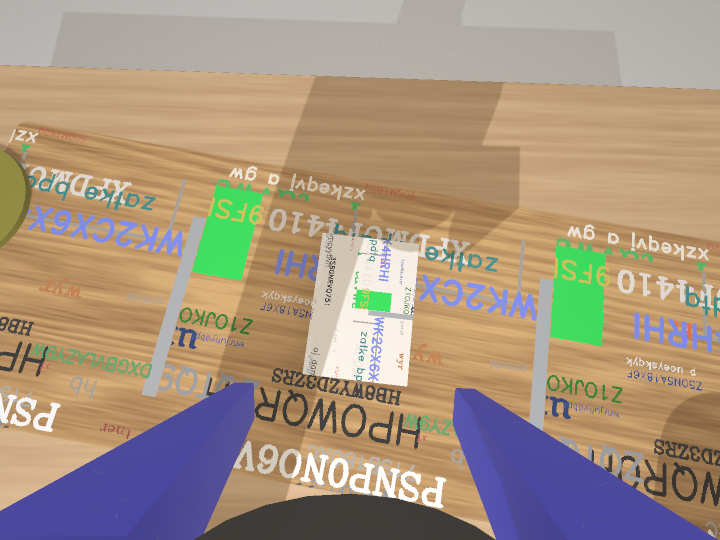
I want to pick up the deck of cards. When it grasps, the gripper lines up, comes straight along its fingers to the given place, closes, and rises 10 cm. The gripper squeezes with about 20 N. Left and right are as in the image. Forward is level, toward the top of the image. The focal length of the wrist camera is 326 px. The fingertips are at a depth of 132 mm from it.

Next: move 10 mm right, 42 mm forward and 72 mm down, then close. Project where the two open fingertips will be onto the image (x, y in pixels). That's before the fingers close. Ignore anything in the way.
(307, 309) and (432, 312)

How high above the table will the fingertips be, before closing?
14 mm

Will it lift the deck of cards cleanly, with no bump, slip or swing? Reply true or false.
true
